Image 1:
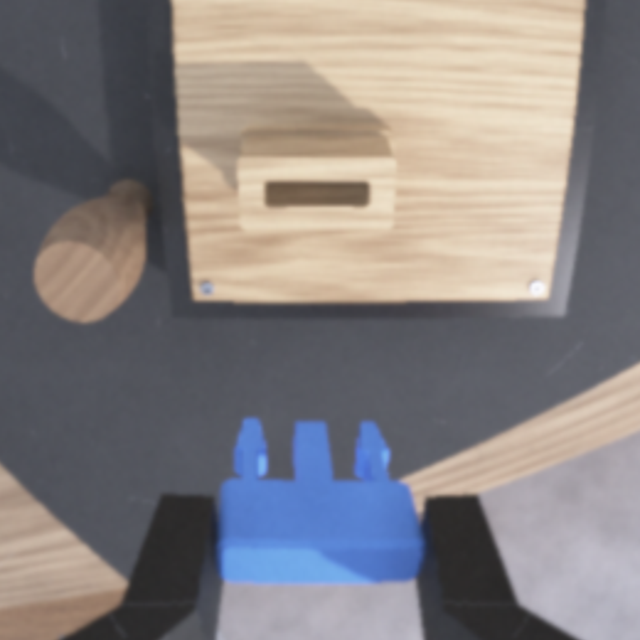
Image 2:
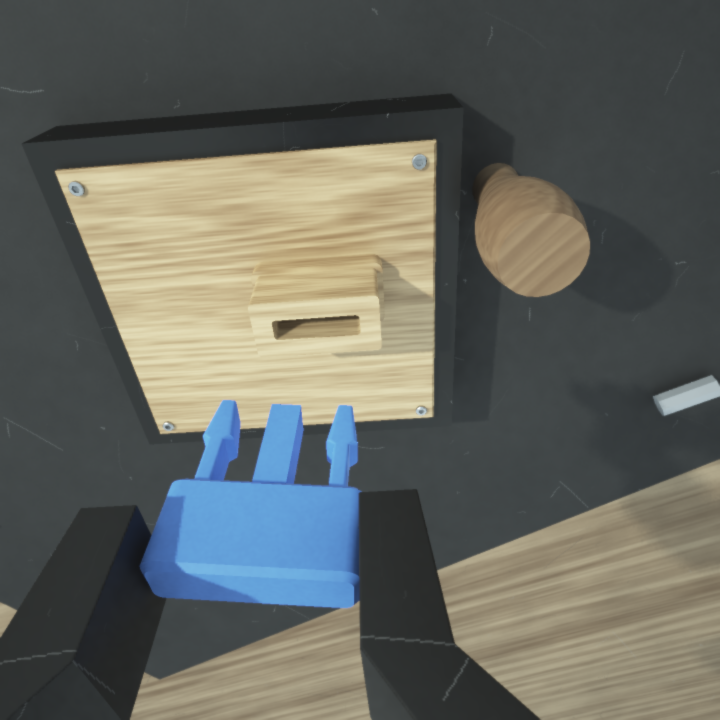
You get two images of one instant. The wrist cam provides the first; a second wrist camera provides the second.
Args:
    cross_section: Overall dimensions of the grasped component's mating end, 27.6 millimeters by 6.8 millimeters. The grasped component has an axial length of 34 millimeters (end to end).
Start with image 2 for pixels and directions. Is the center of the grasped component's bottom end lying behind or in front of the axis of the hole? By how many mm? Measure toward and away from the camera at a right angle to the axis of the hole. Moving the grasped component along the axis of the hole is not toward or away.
23 mm in front

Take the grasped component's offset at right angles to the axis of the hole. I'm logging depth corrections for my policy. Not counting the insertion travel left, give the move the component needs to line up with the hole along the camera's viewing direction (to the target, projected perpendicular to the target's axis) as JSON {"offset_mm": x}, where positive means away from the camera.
{"offset_mm": 23}

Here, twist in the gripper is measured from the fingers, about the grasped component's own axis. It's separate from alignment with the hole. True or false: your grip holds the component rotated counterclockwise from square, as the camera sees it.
False

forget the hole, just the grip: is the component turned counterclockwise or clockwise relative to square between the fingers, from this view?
clockwise

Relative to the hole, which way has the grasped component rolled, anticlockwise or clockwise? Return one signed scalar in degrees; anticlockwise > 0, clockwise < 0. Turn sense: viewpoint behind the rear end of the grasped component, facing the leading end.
-5

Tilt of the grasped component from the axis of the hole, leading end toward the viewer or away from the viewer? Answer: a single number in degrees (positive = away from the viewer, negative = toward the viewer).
-5

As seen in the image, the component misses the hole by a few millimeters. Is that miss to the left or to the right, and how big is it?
To the left, 4 mm
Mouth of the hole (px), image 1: (316, 194)
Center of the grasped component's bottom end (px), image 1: (309, 435)
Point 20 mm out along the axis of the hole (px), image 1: (316, 223)
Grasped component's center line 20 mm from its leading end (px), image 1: (315, 504)
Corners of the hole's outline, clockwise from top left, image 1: (262, 180), (370, 180), (369, 207), (263, 207)
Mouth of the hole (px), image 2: (316, 327)
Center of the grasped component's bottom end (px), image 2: (288, 415)
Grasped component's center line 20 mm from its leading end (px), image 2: (269, 504)
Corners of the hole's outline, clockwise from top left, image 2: (271, 320), (359, 314), (361, 334), (274, 340)
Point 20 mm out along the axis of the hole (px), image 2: (312, 364)
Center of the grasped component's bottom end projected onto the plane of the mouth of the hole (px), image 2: (311, 261)
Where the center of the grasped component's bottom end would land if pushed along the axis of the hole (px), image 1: (312, 272)
